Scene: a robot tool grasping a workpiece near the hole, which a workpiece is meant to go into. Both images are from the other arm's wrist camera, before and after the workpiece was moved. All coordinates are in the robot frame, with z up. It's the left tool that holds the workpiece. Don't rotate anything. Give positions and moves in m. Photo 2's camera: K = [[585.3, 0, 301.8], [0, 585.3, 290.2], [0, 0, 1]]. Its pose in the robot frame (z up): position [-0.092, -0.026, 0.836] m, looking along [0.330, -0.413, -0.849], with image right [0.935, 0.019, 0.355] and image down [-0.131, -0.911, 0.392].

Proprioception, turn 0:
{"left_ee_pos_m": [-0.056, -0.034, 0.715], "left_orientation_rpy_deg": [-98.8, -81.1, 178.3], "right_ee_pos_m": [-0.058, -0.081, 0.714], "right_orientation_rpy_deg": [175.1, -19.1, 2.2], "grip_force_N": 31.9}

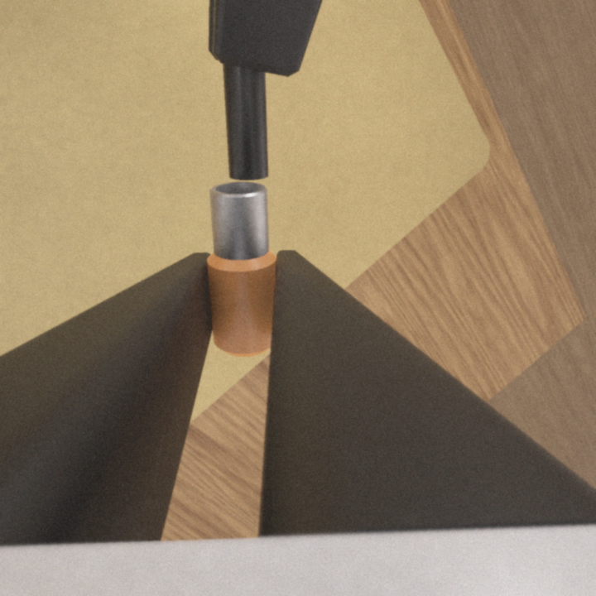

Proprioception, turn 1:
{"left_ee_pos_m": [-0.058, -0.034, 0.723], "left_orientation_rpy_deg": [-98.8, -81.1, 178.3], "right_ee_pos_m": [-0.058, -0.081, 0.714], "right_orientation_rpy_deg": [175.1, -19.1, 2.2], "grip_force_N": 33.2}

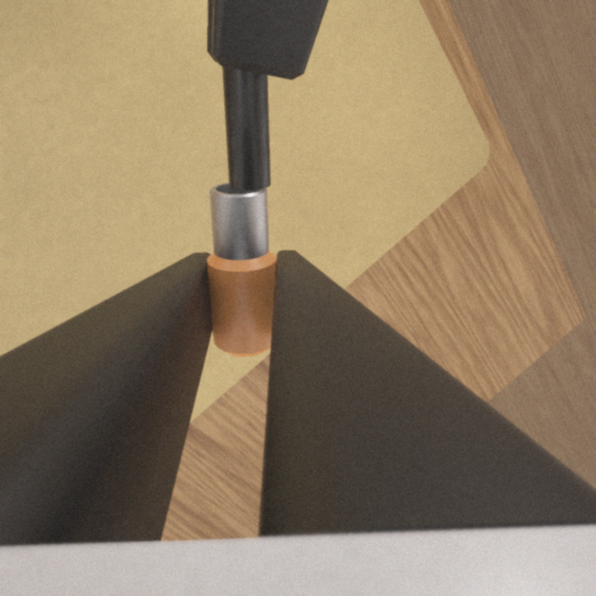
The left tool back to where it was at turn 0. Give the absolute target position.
[-0.056, -0.034, 0.715]

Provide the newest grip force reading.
33.2 N

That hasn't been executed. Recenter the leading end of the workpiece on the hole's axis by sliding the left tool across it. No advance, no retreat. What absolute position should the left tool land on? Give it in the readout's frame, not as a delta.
[-0.060, -0.034, 0.722]
